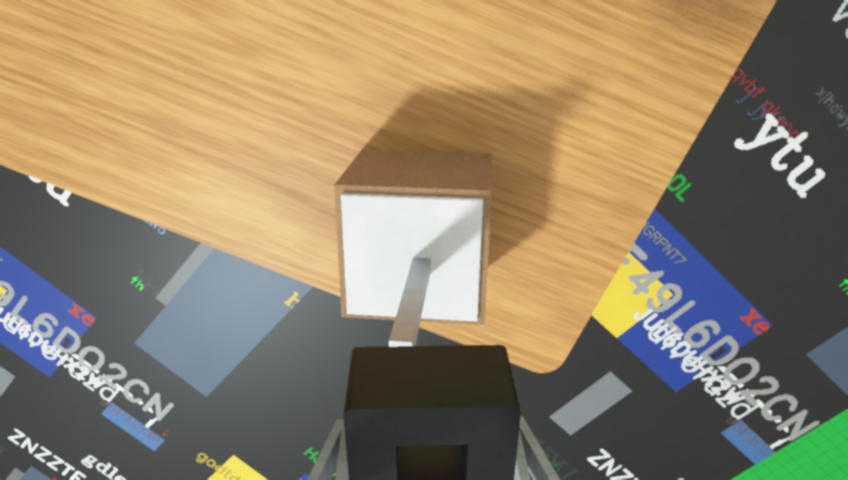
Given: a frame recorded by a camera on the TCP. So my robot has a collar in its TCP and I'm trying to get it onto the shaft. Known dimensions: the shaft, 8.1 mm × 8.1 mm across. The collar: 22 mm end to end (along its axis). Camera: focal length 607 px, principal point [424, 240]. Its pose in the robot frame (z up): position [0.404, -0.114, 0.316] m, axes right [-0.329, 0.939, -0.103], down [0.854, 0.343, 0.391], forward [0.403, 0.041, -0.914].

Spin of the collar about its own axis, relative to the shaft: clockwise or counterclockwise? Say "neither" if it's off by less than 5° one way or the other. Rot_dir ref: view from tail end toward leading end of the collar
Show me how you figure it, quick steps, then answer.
Across its leading end, its midline runs from [355, 405] to [502, 402]
Matched to the shaft, that would run from [355, 404] to [502, 402]
So it's rolled about 0°
Answer: neither
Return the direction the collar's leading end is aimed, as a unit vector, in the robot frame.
[-0.04, -0.15, -0.99]
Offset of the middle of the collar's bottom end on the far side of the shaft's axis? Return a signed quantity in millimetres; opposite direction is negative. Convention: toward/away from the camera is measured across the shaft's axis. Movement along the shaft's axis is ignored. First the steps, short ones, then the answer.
Leading end at [428, 403], shaft at [400, 351]
Gap along the axis ≈ 50.9 mm
Pushed straight on, it lands at [443, 307]
Its miss has a component of 51.5 px closer to the camera
Scale that way ≈ 2.47 px/mm
Offset = 51.5 / 2.47 = 20.9 mm
Answer: -20.9
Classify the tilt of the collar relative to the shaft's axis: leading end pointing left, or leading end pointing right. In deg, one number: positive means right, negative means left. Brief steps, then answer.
Leading end at [428, 403]
20 mm back along its center line: [431, 464]
If it were straight, that would be at [420, 458]
The difference has a component of 12.2 px right
At about 4.31 px/mm, that's 12.2 / 4.31 = 2.8 mm
Its tail end leans asin(2.8 / 20) = 8° that way, so its leading end points left
Answer: -8
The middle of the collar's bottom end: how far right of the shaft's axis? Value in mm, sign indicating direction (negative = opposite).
11.6
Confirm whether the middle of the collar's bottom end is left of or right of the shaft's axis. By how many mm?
Right, 11.6 mm
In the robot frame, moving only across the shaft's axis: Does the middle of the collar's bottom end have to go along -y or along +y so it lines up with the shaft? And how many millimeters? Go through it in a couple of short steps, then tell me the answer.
Move right ≈ -11.6 mm, along [-0.16, 0.99, 0.00]
Move farther from the camera ≈ 20.8 mm, along [0.99, 0.16, 0.00]
y: -11.6 × 0.99 + 20.8 × 0.16 = -8.2 mm
Answer: -y, 8.2 mm
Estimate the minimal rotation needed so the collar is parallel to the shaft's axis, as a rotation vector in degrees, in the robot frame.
[9, -3, 0]
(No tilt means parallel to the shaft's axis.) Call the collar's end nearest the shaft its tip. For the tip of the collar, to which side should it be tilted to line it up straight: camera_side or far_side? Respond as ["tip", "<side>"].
["tip", "far_side"]
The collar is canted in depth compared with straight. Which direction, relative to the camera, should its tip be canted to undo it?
Away from the camera
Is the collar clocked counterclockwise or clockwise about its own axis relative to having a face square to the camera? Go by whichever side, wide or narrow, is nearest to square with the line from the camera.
Clockwise
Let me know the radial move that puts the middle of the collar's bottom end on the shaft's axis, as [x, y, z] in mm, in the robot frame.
[22.4, -8.0, 0.0]
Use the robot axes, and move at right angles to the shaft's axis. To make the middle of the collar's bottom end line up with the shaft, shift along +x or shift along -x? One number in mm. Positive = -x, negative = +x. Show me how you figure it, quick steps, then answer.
Move right ≈ -11.6 mm, along [-0.16, 0.99, 0.00]
Move farther from the camera ≈ 20.8 mm, along [0.99, 0.16, 0.00]
x: -11.6 × -0.16 + 20.8 × 0.99 = 22.4 mm
Answer: -22.4
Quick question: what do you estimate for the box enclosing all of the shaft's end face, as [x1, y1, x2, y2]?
[388, 340, 411, 361]
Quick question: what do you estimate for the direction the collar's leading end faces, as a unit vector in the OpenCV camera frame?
[-0.02, -0.48, 0.88]
